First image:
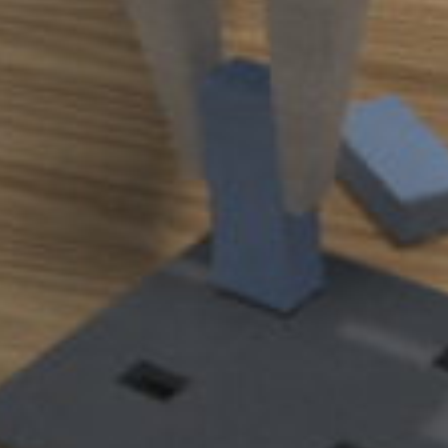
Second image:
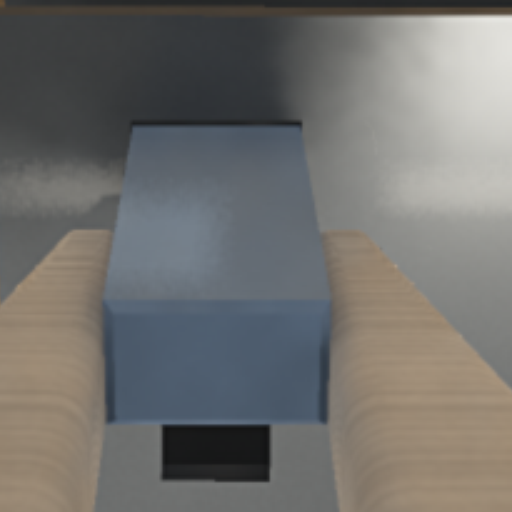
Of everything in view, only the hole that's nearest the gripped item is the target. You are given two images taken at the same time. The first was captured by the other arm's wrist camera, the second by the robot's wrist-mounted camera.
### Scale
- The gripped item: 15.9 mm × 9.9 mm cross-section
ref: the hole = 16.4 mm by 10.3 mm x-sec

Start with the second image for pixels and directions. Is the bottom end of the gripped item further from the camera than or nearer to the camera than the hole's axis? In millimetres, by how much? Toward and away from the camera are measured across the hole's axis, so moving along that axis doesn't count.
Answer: 0.0 mm
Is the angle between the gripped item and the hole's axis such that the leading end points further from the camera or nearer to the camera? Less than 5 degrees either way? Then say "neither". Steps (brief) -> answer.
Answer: If it were straight, the gripped item would be seen about 21° from end-on
It's seen about 20° from end-on
Its rear end leans 21 - 20 = 1° nearer to the camera, so its leading end points further from the camera
So: neither
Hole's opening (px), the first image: x=269, y=291
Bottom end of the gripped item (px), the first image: x=269, y=289
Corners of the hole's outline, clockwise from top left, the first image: x=214, y=291, x=250, y=264, x=324, y=290, x=288, y=319
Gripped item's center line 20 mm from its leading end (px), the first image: x=262, y=187
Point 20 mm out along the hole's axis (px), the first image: x=260, y=189
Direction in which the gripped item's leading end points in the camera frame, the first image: [0.08, 0.72, 0.69]
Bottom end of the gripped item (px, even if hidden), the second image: x=216, y=172
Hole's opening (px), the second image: x=216, y=171
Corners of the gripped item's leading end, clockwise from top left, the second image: x=141, y=131, x=292, y=131, x=290, y=212, x=142, y=212
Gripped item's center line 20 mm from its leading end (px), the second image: x=216, y=254
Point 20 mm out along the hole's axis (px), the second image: x=215, y=258
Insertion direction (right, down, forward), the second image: [-0.01, -0.34, 0.94]
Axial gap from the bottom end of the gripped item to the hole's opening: 0.2 mm
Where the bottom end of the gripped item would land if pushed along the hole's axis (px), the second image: x=216, y=171
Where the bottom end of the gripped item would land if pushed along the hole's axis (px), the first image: x=269, y=291
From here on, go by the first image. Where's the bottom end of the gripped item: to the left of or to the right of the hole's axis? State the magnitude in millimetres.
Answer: 0.0 mm
